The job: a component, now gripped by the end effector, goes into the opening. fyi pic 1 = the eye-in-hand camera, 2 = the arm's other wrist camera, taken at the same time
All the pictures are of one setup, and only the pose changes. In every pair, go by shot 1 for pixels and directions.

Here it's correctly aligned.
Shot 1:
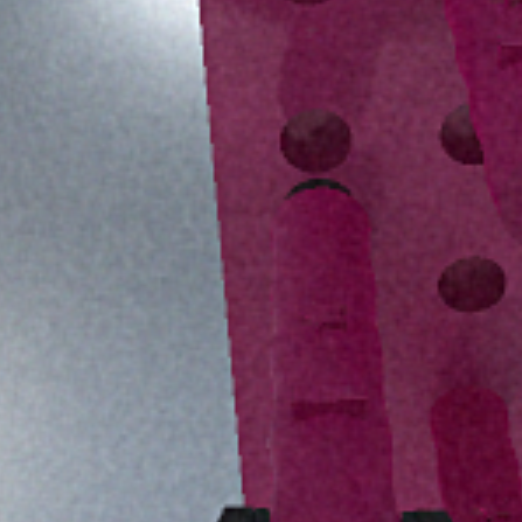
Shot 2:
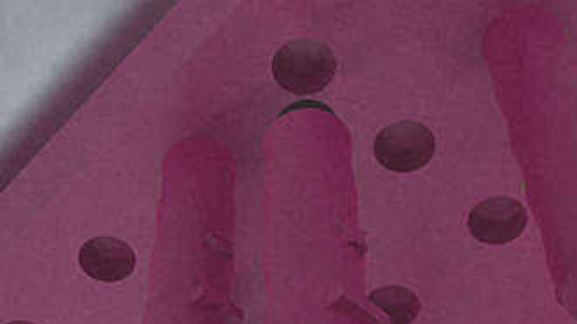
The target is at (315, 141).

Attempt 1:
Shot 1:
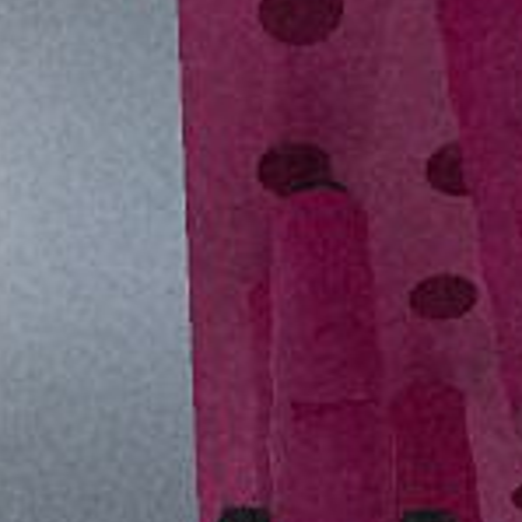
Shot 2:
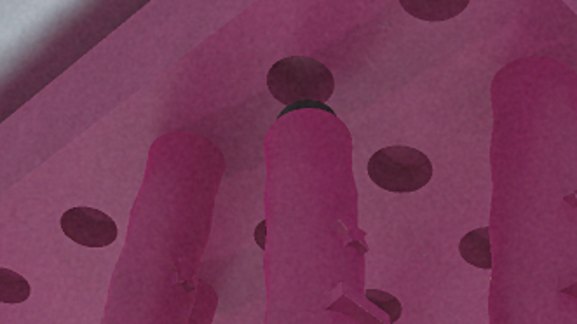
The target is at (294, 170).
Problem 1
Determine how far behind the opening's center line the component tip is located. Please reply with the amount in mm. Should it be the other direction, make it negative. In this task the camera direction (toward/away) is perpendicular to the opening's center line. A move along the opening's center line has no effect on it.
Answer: 0.7
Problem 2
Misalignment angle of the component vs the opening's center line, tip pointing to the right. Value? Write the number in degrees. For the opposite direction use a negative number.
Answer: 1
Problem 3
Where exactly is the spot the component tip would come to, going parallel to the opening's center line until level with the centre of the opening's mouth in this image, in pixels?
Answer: (316, 171)

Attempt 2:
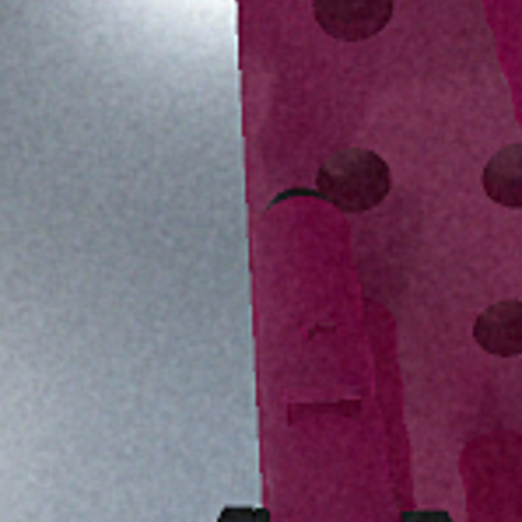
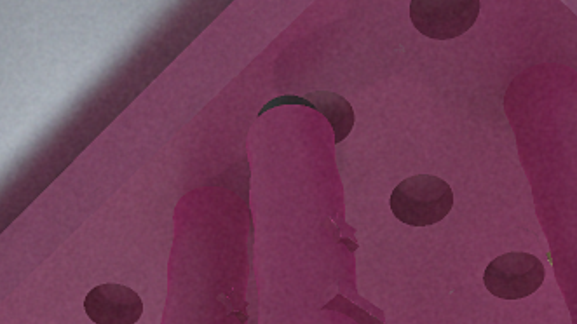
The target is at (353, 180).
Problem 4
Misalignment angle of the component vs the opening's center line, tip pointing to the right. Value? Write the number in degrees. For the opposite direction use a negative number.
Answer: -3
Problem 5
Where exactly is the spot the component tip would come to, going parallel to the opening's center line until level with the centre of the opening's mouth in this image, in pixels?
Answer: (298, 180)

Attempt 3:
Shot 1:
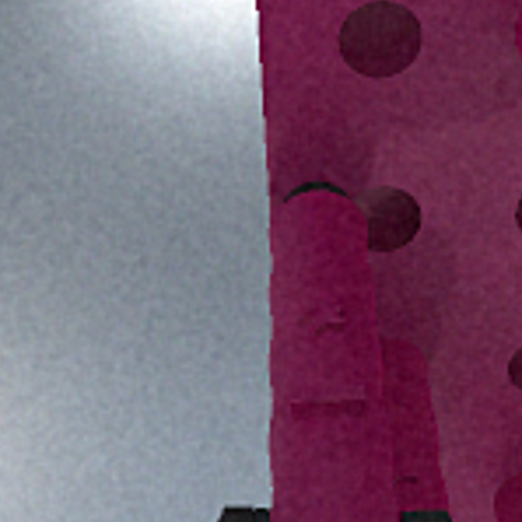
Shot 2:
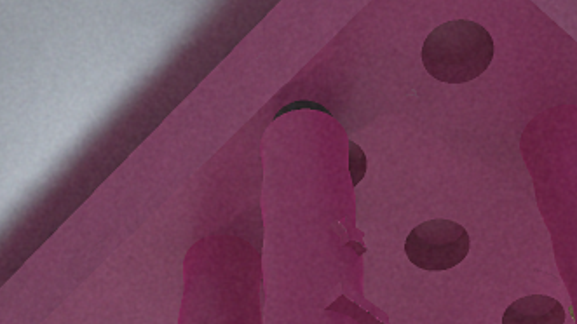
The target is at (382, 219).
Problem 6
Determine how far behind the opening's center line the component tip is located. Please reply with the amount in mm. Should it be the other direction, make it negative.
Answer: -3.5
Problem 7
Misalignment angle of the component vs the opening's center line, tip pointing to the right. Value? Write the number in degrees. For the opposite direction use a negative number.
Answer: 0
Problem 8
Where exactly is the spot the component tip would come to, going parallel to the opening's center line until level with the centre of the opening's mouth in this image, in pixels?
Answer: (316, 205)

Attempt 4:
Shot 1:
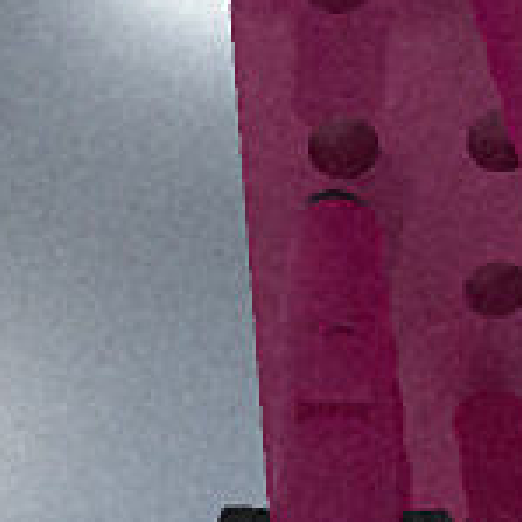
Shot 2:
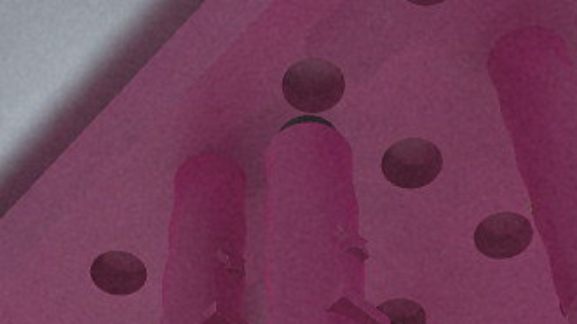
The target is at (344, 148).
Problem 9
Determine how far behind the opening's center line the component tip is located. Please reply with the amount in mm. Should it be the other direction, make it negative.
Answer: -0.3
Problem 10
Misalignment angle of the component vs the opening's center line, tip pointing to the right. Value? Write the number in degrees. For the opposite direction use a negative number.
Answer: 2
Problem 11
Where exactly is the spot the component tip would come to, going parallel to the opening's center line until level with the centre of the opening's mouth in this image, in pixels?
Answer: (329, 148)

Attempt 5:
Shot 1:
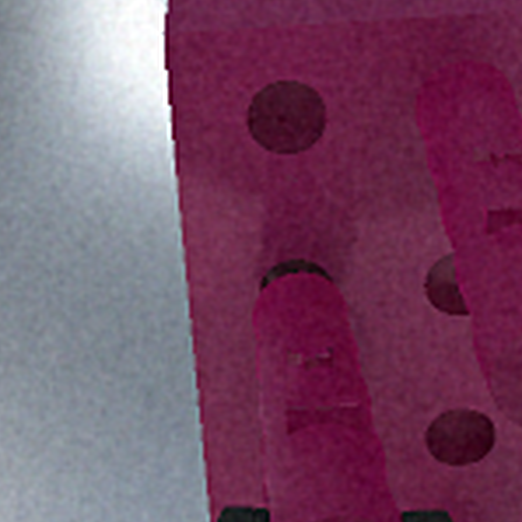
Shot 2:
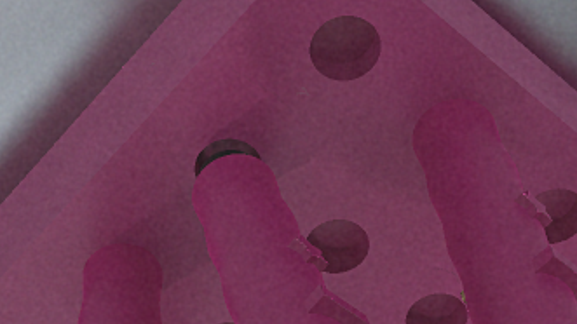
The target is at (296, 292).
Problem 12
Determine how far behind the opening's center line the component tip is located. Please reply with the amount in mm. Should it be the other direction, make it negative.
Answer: 0.4
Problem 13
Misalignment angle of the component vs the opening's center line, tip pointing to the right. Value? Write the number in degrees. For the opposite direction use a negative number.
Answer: -2
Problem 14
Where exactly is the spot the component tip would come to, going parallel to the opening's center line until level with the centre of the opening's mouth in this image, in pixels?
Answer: (297, 294)
